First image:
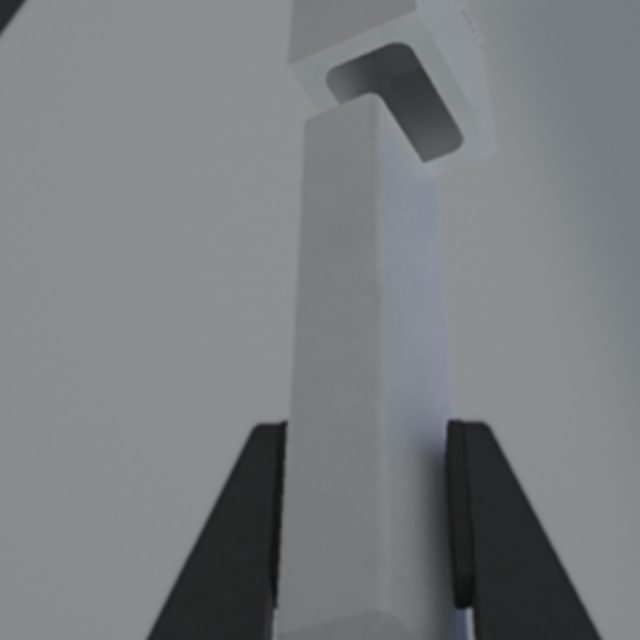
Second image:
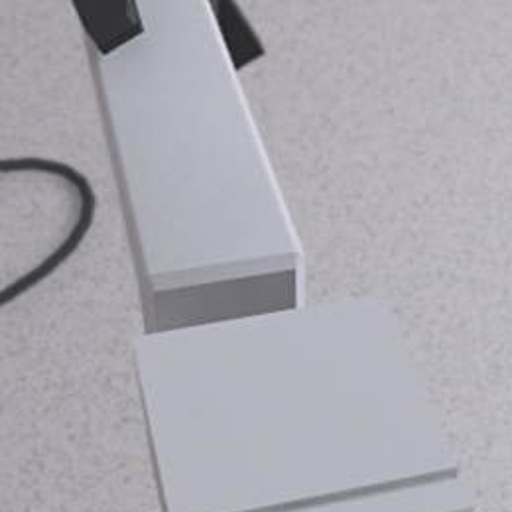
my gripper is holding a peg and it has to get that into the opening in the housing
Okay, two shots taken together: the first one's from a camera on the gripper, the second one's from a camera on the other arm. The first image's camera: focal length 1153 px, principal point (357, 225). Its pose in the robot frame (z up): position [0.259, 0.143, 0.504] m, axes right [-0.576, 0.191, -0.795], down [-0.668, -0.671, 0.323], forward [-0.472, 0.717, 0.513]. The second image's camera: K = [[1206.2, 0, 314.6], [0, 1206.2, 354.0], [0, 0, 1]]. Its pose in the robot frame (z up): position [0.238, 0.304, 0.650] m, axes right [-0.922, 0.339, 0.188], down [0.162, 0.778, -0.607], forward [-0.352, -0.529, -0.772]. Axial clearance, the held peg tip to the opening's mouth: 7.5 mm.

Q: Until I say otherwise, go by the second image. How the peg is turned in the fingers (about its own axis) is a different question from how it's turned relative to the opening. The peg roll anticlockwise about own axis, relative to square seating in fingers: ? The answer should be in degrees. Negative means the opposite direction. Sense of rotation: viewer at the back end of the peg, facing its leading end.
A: 27
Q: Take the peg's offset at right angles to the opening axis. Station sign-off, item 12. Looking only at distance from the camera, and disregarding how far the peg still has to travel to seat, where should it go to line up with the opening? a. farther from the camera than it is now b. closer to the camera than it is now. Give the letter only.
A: a
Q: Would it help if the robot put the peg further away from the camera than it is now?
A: Yes
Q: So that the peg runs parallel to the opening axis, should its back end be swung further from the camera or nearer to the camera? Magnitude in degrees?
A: 0°
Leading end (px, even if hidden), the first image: (371, 150)
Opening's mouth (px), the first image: (396, 110)
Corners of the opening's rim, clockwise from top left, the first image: (318, 73), (405, 36), (469, 145), (387, 177)
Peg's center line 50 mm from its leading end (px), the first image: (376, 566)
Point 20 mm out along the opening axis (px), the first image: (400, 233)
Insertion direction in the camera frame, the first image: [0.00, -0.69, 0.72]
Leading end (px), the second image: (227, 306)
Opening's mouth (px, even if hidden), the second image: (262, 377)
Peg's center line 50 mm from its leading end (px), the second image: (145, 31)
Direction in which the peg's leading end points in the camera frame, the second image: [0.25, 0.70, -0.67]
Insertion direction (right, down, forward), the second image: [0.25, 0.70, -0.67]
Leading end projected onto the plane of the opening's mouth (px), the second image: (243, 362)
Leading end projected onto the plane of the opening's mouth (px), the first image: (371, 107)
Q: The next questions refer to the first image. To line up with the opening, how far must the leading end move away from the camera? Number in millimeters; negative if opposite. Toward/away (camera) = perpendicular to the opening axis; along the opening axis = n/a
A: 1
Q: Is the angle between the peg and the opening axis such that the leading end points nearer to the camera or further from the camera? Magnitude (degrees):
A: 0°
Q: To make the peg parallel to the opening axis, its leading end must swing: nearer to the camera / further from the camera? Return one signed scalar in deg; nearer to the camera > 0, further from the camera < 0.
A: 0
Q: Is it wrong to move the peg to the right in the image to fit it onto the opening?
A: No
